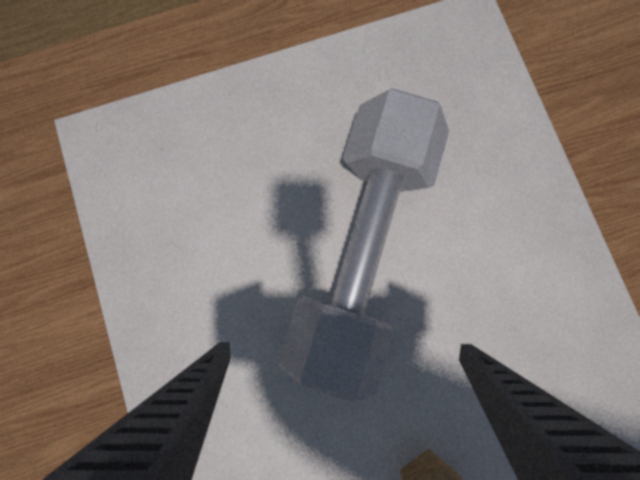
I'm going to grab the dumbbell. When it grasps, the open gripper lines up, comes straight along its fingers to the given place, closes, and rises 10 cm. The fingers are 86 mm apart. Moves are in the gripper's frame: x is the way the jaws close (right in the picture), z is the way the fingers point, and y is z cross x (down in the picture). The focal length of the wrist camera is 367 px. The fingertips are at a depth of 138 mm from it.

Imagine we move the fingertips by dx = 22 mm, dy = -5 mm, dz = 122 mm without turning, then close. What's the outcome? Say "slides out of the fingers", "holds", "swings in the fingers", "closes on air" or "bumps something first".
slides out of the fingers

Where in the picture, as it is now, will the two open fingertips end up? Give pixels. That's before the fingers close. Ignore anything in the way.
(302, 242) and (427, 242)

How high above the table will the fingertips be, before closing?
33 mm

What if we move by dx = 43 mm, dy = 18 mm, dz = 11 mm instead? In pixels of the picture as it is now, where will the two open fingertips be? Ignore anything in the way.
(341, 373) and (546, 374)

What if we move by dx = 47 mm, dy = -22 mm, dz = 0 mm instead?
(357, 297) and (597, 298)

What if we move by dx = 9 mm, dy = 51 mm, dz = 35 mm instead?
(271, 399) and (441, 400)

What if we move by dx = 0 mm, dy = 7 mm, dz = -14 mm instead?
(221, 390) and (472, 392)

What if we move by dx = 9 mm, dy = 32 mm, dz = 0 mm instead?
(258, 418) and (472, 419)

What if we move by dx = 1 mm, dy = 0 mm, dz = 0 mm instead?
(233, 350) and (462, 351)

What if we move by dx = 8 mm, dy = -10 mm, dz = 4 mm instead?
(251, 321) and (478, 323)

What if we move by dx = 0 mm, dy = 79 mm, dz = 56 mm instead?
(261, 411) and (408, 412)
